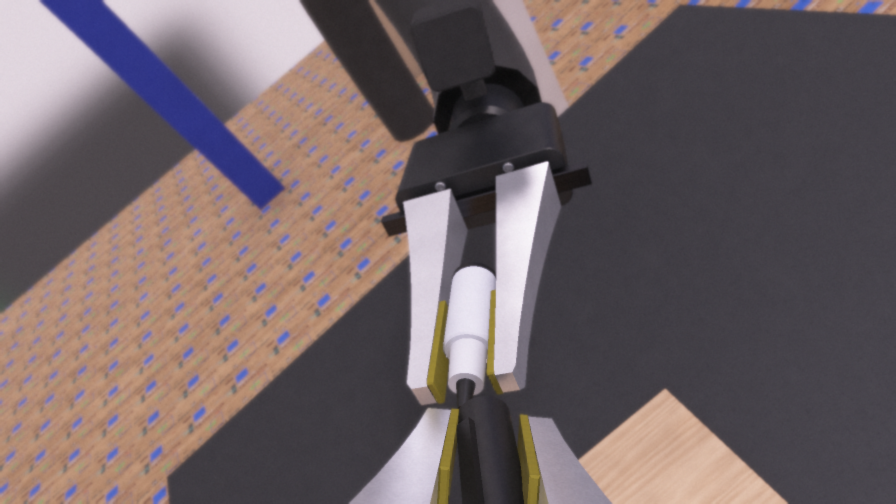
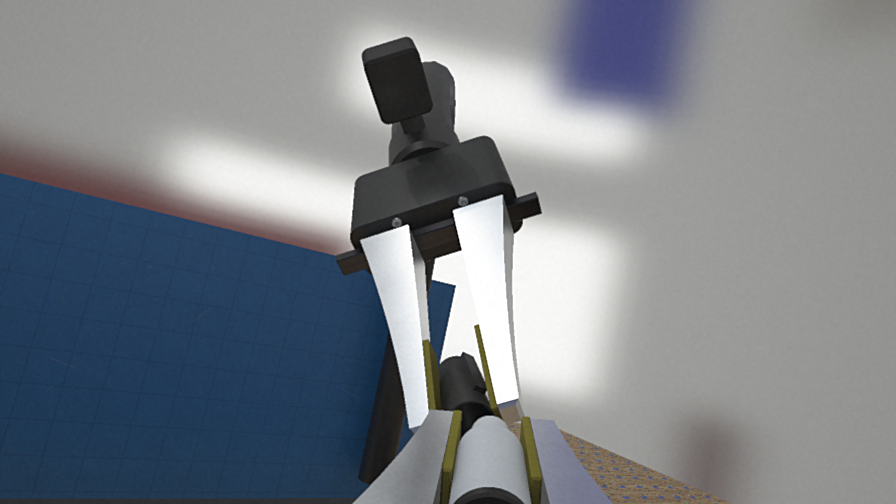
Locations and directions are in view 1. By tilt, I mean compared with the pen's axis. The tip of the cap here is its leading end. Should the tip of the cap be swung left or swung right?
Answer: It should be swung right.

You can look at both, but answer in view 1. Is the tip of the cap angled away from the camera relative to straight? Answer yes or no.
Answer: yes

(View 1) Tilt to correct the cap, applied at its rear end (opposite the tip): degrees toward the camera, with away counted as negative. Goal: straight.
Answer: -8°

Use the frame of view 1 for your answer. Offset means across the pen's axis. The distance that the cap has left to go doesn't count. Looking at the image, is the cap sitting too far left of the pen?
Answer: No

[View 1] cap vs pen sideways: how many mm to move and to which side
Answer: 6.0 mm, left

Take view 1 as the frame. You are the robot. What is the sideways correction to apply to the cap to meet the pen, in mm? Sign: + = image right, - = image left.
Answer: -6.0 mm
